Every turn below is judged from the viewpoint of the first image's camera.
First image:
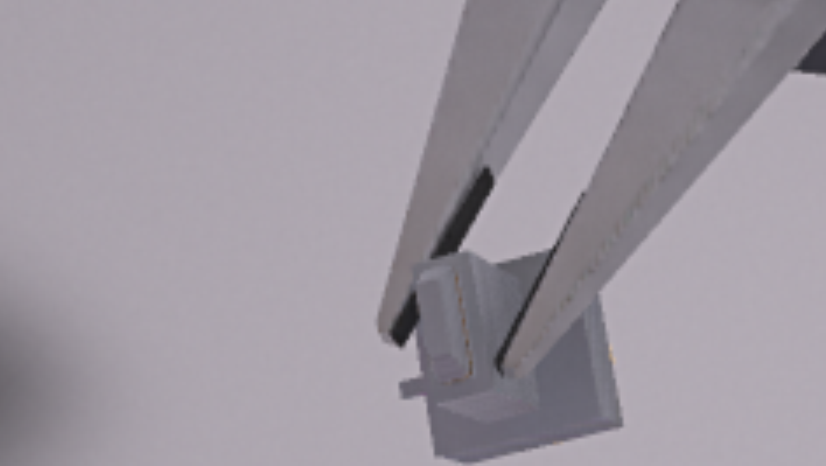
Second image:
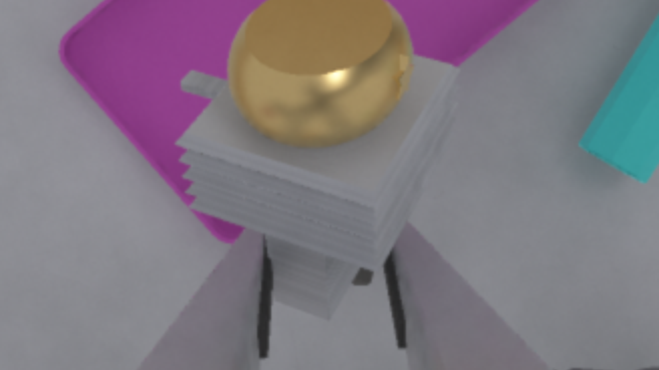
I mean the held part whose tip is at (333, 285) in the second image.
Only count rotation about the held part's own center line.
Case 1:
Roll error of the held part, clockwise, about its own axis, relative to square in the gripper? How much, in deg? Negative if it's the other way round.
-28

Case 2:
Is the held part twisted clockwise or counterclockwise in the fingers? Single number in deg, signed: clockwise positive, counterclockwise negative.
-28
